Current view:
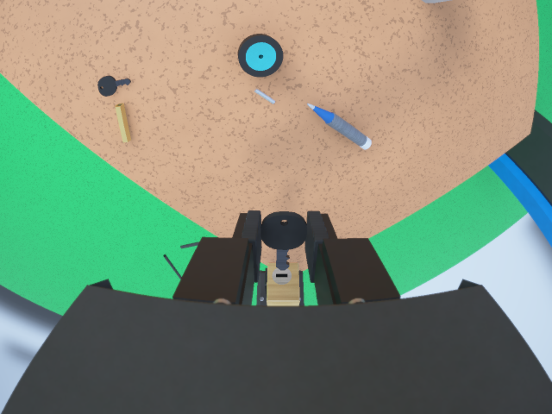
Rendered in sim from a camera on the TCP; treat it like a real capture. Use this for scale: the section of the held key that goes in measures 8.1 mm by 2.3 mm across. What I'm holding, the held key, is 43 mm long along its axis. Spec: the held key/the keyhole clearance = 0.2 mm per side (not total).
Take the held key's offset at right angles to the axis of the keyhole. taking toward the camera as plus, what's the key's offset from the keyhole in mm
+6 mm
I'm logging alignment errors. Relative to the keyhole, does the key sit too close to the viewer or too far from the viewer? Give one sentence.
It sits too close to the viewer.
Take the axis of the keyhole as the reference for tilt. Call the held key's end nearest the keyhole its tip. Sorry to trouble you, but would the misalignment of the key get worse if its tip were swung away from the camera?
No
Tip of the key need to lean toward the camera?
No
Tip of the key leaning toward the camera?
Yes
